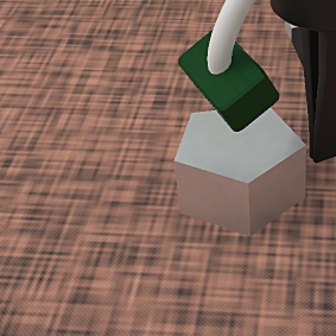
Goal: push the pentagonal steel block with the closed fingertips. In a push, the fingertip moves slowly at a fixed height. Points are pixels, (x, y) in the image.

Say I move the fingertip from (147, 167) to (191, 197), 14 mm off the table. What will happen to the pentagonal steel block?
It slides, and turns counterclockwise by about 25° (seen from above).

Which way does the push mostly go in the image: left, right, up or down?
right
